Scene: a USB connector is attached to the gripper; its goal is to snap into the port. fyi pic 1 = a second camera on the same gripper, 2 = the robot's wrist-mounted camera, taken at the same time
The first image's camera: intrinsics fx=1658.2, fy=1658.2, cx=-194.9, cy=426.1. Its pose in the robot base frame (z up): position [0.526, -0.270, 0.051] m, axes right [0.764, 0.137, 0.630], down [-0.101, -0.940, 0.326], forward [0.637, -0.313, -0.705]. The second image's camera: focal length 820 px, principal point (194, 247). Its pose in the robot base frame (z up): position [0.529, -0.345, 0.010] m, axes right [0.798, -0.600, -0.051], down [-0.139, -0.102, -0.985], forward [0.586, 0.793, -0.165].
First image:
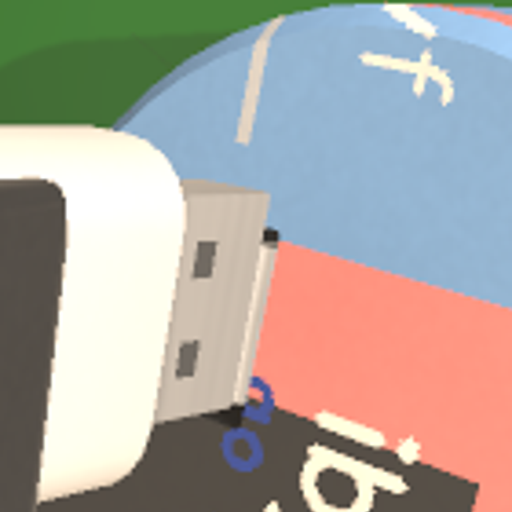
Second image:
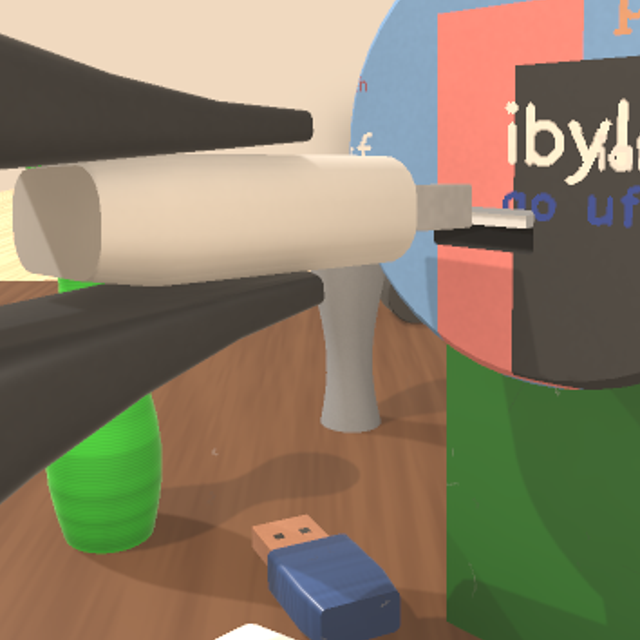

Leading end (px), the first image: (217, 293)
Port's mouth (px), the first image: (227, 322)
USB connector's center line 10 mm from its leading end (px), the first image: (111, 306)
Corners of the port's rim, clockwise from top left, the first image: (214, 211), (281, 231), (239, 431), (177, 406)
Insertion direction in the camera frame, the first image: [0.77, -0.14, 0.62]
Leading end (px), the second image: (425, 205)
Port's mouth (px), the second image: (481, 228)
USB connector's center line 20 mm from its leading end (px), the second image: (289, 211)
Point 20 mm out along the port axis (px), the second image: (364, 255)
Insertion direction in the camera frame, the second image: [0.77, -0.14, 0.62]
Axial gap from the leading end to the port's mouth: 6 mm
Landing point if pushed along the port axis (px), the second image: (456, 199)
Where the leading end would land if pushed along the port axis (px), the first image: (280, 284)
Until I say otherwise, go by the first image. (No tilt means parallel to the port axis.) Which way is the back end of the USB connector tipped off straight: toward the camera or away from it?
The back end is tipped toward the camera.
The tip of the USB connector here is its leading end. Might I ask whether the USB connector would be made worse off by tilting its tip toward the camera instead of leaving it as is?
No
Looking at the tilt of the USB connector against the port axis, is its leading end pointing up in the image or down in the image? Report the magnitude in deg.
1 deg down
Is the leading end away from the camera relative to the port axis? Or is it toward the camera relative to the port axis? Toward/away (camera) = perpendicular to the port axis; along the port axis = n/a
Toward
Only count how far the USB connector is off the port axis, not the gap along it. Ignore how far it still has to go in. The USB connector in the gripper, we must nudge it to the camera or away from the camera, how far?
Away from the camera, 4 mm.
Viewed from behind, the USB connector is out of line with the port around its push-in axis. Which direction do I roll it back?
Clockwise
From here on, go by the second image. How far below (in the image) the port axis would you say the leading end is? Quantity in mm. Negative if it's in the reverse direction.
-4
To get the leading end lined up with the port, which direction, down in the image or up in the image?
Down
